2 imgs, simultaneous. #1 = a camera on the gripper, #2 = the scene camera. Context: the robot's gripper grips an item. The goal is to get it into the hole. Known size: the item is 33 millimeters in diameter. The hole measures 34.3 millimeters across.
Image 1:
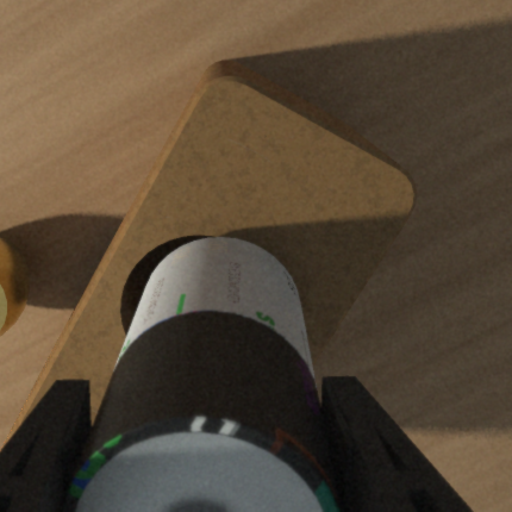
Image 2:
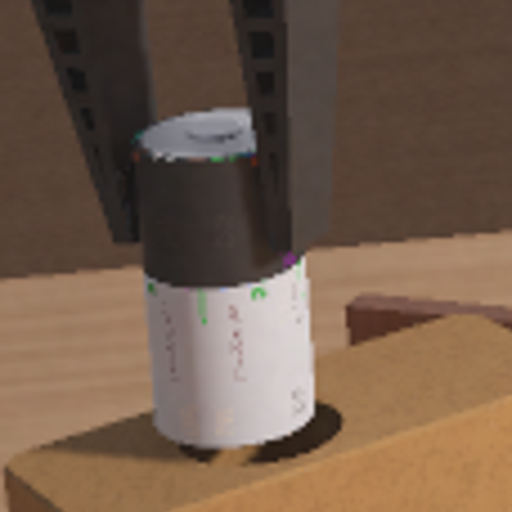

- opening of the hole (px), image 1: (200, 311)
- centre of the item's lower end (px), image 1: (221, 312)
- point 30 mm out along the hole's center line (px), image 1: (194, 390)
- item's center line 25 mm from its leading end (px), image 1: (215, 377)
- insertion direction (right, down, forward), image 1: [0.03, -0.19, 0.98]
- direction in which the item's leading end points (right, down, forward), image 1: [0.07, -0.20, 0.98]
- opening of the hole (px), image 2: (260, 431)
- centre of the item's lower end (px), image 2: (235, 414)
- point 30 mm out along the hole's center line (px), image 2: (245, 293)
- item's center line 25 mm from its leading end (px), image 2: (227, 300)
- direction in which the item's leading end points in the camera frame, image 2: [0.04, 0.98, 0.21]
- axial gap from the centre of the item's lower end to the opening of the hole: 3.8 mm
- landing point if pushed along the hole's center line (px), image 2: (237, 431)
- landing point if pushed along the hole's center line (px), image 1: (221, 304)
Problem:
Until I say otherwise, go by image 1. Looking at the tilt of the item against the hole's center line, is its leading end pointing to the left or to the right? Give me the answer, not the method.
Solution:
right
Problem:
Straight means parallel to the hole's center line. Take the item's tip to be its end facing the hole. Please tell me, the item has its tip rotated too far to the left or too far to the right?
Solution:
Too far to the right.
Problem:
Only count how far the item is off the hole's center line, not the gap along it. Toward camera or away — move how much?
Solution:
1.8 mm away from the camera.
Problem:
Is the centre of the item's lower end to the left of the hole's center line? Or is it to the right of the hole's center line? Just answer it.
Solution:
right
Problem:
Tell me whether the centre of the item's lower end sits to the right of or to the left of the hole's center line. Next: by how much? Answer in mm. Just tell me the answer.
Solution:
right, 4.5 mm
